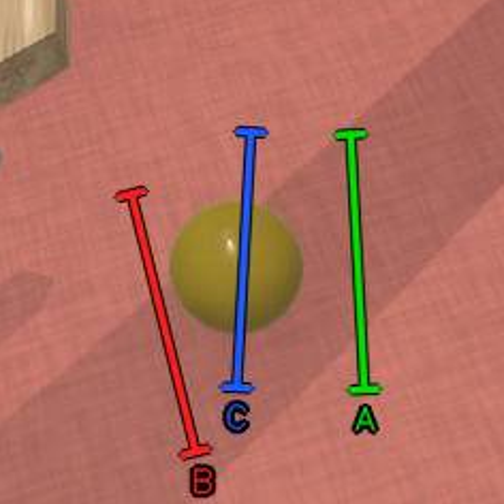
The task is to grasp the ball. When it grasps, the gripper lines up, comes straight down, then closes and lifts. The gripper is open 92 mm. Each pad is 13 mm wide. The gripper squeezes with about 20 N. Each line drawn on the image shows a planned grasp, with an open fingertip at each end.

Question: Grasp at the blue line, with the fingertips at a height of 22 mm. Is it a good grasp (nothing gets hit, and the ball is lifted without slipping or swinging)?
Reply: Yes.
